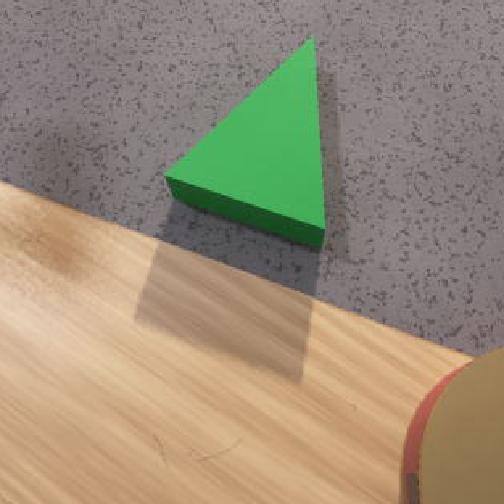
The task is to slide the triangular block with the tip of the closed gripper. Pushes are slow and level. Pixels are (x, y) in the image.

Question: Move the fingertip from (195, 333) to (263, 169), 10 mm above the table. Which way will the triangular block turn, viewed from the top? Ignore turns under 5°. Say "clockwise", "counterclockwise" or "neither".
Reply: neither
